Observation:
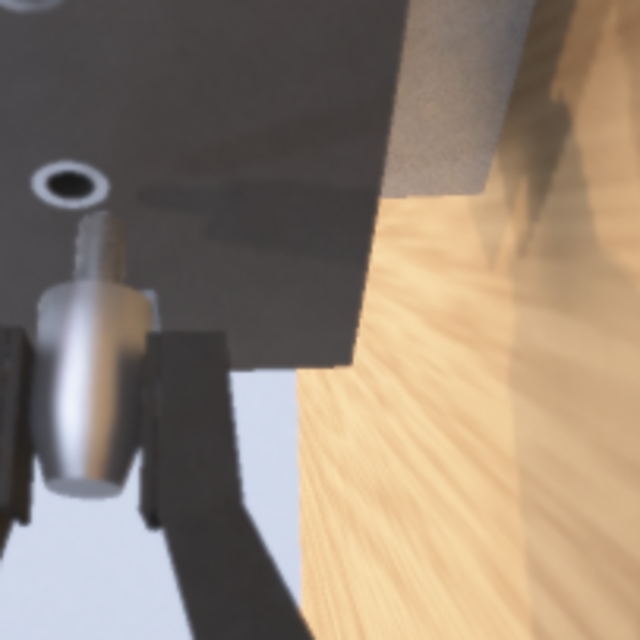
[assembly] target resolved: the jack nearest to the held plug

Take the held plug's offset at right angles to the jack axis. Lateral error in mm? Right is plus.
4 mm
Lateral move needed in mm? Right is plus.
-4 mm
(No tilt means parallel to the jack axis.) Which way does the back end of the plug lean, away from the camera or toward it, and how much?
Away from the camera, 4 degrees.
